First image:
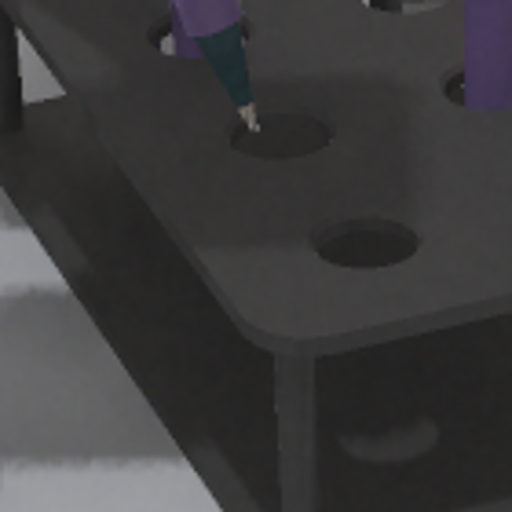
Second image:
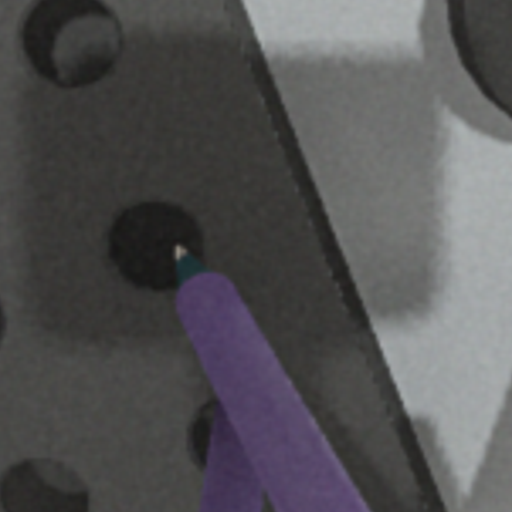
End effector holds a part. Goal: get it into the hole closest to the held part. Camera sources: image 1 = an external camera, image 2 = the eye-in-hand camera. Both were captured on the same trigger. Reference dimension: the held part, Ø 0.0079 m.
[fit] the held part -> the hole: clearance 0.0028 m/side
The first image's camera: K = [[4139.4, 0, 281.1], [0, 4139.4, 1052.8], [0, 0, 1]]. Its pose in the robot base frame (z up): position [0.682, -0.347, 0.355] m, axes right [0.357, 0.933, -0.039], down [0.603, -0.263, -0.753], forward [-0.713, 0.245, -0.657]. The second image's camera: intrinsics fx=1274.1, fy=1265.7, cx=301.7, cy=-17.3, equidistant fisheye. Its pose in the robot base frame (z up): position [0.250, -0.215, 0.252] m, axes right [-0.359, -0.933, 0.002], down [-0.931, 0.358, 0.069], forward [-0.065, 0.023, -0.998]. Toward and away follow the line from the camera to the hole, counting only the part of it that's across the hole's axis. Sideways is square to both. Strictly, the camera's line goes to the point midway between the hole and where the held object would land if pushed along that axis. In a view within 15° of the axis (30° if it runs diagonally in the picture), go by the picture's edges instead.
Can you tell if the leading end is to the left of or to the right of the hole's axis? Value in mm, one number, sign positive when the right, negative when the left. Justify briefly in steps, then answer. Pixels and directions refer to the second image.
Leading end at (178, 249), hole at (154, 249)
Gap along the axis ≈ 0.3 mm
Pushed straight in, it lands at (178, 248)
Its miss has a component of 22.5 px to the right
Scale that way ≈ 7.3 px/mm
Offset = 22.5 / 7.3 = 3.1 mm
Answer: 3.1

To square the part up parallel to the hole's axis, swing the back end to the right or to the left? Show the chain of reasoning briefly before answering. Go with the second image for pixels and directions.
Leading end at (178, 249)
50 mm back along its center line: (287, 450)
If it were straight, that would be at (132, 385)
The difference has a component of 171.5 px to the right
At about 9.89 px/mm, that's 171.5 / 9.89 = 17.3 mm
Its back end leans asin(17.3 / 50) = 20° that way, so its leading end points to the left
Answer: left

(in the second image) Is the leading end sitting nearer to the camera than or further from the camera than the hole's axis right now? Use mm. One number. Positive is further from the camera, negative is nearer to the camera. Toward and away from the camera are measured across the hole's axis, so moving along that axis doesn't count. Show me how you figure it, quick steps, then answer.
The second image: leading end at (178, 249), hole at (154, 249)
The first image: leading end at (255, 130), hole at (280, 131)
Let g be the gap along the axis, d the offset away from the second image's camera, and s the offset to the right in the second image
s ≈ 3.1 mm
In the second image it looks -1.3 mm out along the axis: 0.3 g + 0.95 d - 0.03 s = -1.3
In the first image it looks 0.2 mm out along the axis: 0.88 g + 0.44 d + 0.18 s = 0.2
Solving: g = 0.3 mm, d = -1.4 mm
Answer: -1.4

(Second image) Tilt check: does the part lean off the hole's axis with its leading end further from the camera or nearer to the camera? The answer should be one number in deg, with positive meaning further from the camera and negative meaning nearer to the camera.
-3
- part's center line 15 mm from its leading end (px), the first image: (215, 27)
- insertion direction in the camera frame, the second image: [0.00, -0.07, 1.00]
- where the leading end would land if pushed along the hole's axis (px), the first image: (255, 132)
